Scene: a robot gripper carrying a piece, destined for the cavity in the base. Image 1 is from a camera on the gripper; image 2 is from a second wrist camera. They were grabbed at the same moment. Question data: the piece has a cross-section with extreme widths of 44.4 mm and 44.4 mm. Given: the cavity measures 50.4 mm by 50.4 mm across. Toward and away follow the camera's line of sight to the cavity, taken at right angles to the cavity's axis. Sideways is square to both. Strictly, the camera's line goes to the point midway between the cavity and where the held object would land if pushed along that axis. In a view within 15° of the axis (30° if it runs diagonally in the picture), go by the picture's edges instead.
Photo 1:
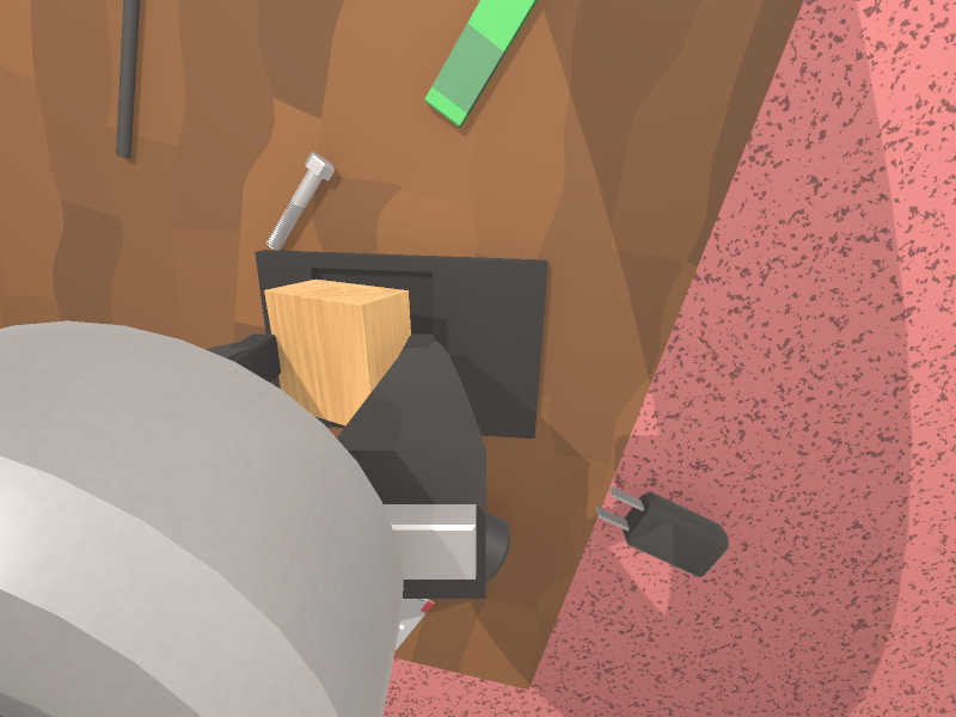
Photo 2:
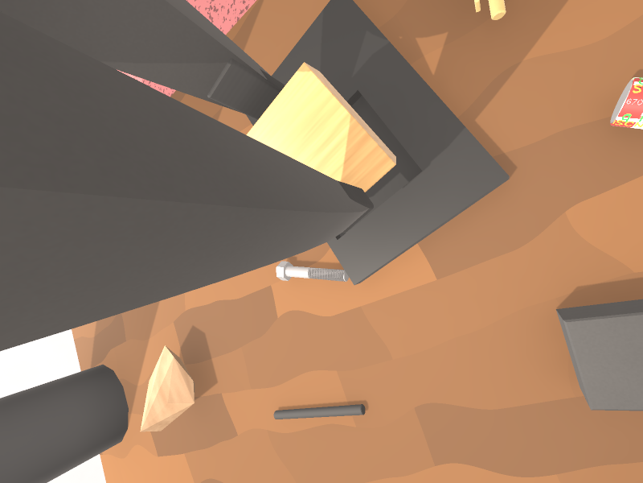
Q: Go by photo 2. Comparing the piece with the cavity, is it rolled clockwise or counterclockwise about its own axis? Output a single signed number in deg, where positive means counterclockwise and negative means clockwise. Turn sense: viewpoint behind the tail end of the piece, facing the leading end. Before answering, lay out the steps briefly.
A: Across its leading end, its midline runs from (283, 115) to (355, 193)
Matched to the cavity, that would run from (284, 114) to (354, 194)
So it's rolled about 2° counterclockwise
So: +2
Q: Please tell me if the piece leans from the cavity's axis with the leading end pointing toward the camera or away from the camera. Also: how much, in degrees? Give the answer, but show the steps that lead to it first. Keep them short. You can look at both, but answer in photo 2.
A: Leading end at (320, 155)
20 mm back along its center line: (308, 161)
If it were straight, that would be at (293, 144)
The difference has a component of 17.2 px toward the camera
At about 2.22 px/mm, that's 17.2 / 2.22 = 7.7 mm
Its tail end leans asin(7.7 / 20) = 23° that way, so its leading end points away from the camera
So: away, 23°
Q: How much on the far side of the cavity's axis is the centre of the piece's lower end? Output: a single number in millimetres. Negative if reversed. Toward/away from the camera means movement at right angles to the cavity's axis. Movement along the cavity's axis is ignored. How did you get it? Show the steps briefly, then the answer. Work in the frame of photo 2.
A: Photo 2: leading end at (320, 155), cavity at (347, 166)
Photo 1: leading end at (365, 342), cavity at (374, 329)
Let g be the gap along the axis, d the offset away from photo 2's camera, and s the offset downward in photo 2
s ≈ -0.3 mm
In photo 2 it looks 12.5 mm out along the axis: 0.47 g + 0.89 d = 12.5
In photo 1 it looks 5.9 mm out along the axis: 0.39 g - 0.88 d - 0.26 s = 5.9
Solving: g = 21.3 mm, d = 2.8 mm
So: +2.8
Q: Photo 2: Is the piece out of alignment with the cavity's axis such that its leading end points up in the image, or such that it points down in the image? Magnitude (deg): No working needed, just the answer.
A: up, 10°
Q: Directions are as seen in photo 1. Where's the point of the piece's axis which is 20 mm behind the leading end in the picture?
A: (325, 358)
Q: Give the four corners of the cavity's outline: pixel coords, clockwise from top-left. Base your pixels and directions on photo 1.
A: (310, 267), (432, 272), (433, 387), (321, 381)
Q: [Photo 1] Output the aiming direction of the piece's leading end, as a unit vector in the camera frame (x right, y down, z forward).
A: [0.49, -0.31, 0.82]
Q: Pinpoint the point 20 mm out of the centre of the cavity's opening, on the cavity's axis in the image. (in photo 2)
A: (327, 158)
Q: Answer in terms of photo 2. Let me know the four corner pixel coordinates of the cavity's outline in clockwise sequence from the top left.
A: (357, 89), (422, 171), (337, 240), (288, 163)
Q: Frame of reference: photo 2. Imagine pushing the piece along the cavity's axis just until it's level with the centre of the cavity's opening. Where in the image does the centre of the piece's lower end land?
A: (342, 164)
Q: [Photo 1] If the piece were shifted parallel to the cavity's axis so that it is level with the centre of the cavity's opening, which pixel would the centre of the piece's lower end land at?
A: (380, 327)
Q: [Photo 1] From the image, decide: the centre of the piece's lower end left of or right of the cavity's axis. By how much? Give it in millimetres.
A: right, 2.7 mm
